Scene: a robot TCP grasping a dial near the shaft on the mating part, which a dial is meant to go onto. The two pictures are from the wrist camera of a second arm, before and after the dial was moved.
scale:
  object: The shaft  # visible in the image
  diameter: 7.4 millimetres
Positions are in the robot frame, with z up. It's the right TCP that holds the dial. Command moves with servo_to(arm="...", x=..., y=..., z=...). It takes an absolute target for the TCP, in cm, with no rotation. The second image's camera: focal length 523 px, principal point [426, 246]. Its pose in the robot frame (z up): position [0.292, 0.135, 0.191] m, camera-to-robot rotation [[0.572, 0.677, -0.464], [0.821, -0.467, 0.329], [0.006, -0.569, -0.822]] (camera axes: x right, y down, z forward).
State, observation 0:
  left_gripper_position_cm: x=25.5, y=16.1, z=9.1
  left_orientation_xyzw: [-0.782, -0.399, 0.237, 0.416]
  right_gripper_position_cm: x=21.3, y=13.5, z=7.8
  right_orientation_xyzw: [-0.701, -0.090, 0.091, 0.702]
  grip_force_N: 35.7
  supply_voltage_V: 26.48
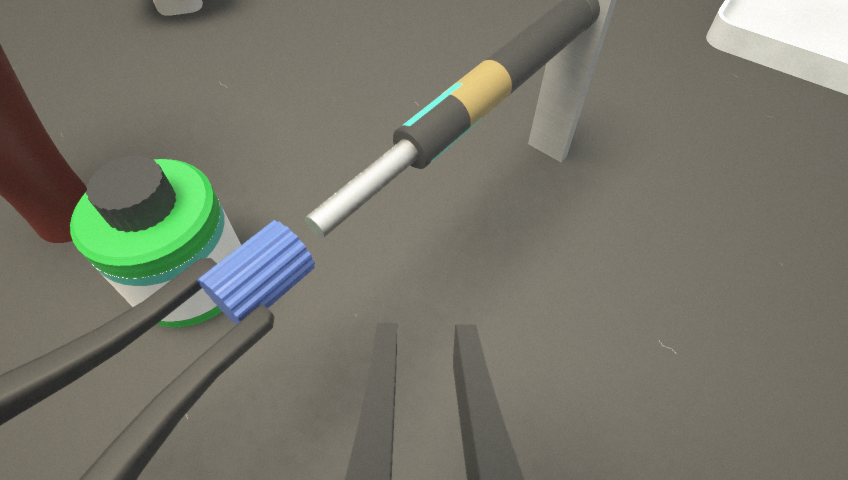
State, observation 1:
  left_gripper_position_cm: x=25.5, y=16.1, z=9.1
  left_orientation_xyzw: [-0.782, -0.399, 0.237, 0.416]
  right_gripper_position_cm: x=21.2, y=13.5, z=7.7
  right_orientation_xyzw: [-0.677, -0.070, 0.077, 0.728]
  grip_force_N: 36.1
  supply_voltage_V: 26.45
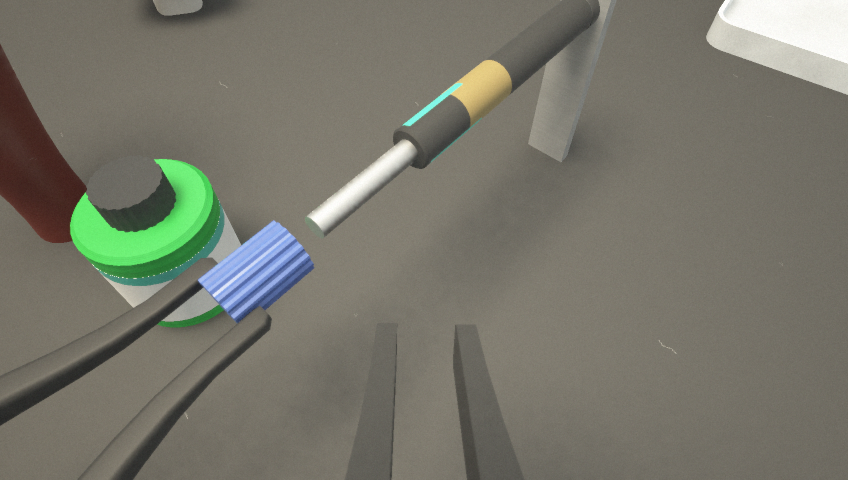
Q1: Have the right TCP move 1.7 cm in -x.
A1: servo_to(arm="right", x=19.5, y=13.5, z=7.7)
